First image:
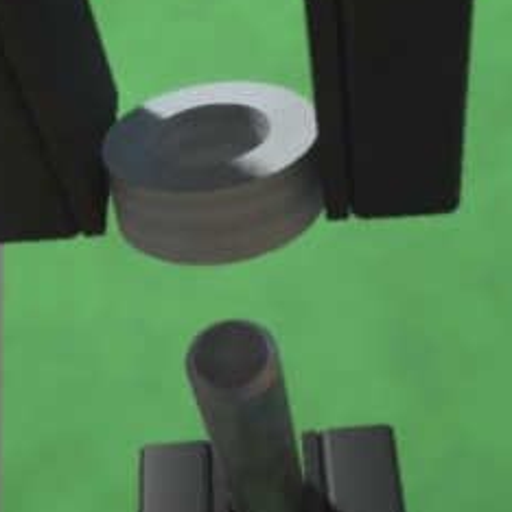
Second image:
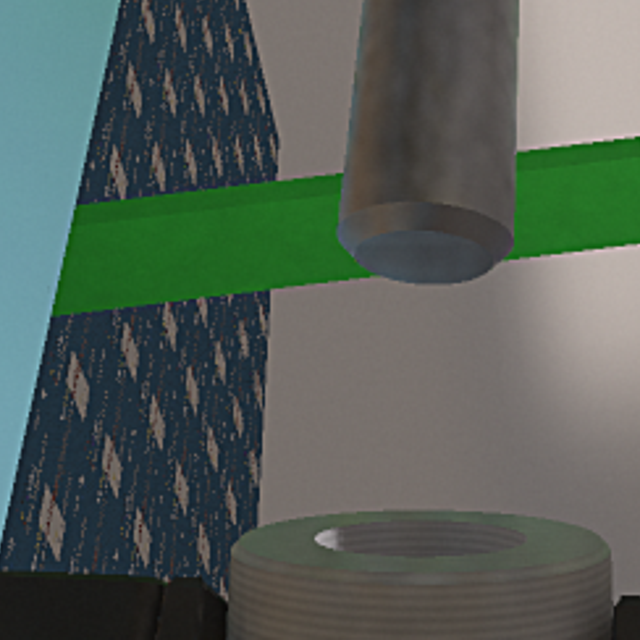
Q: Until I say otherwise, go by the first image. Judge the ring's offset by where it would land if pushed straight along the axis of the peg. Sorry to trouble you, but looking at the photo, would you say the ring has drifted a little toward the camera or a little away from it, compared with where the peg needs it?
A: away

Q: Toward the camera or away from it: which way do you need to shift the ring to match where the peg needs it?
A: Toward

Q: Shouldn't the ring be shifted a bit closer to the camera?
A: Yes

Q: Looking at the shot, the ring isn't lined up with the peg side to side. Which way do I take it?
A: Left

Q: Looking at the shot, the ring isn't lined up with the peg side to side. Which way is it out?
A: Right

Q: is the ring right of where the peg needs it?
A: yes

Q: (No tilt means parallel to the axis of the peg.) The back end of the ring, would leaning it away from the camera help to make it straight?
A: No

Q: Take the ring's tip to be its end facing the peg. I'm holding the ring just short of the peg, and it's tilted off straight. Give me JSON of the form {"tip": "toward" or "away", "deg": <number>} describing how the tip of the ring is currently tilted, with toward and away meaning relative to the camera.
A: {"tip": "toward", "deg": 20}

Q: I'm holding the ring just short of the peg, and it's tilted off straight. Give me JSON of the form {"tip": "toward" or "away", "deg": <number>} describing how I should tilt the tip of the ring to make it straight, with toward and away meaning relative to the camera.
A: {"tip": "away", "deg": 20}
